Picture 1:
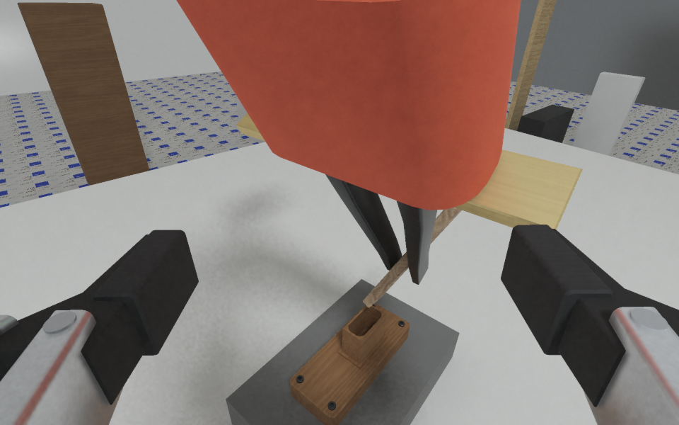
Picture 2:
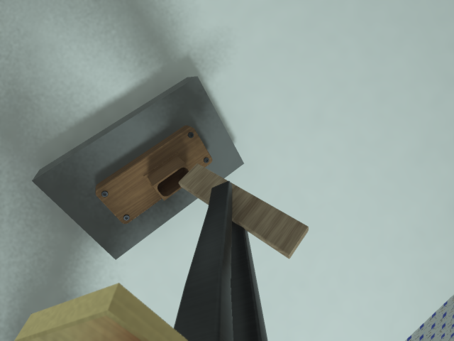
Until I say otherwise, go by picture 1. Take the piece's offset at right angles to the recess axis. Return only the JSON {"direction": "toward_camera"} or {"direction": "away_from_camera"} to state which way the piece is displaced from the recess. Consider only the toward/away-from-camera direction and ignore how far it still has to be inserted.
{"direction": "away_from_camera"}
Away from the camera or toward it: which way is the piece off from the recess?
away
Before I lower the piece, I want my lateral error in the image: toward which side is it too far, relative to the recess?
The right.
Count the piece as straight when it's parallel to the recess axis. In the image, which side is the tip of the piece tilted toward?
Left
